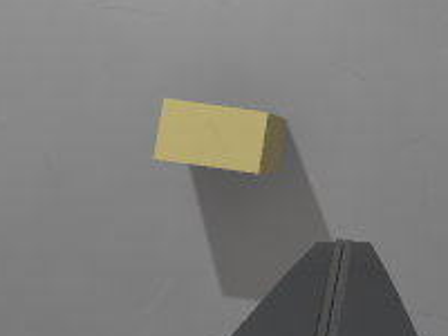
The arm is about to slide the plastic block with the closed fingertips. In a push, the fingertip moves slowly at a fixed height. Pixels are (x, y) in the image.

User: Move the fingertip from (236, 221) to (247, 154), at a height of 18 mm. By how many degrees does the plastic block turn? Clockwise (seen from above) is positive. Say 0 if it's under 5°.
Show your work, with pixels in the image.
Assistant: In the image, it goes mostly up.
The center of mass is at (224, 137).
The push's line passes right of the center of mass.
Pushing up, right of the center of mass, turns it counterclockwise.
Answer: -17
